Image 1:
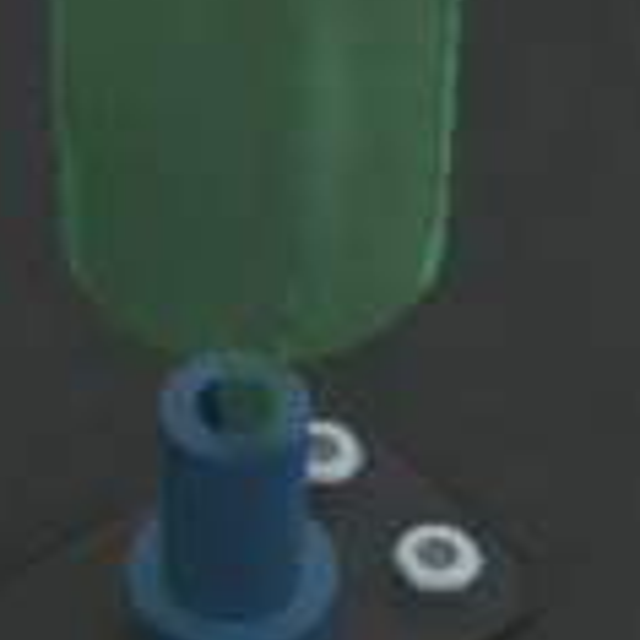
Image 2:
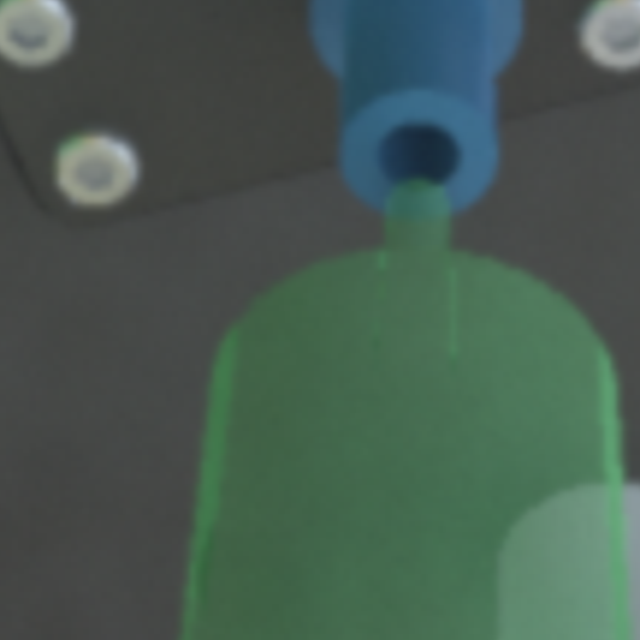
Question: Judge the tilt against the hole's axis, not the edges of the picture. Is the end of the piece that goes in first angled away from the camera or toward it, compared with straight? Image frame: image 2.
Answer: toward
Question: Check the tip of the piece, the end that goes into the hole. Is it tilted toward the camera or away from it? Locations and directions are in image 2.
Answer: Toward the camera
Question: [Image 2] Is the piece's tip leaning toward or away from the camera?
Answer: It's leaning toward the camera.
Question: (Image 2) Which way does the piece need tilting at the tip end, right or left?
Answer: Left
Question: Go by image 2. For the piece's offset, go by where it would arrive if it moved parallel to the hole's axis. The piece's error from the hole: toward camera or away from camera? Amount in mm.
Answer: Away from camera, 3 mm.
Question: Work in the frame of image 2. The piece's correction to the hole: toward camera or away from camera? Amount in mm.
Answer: Toward camera, 3 mm.
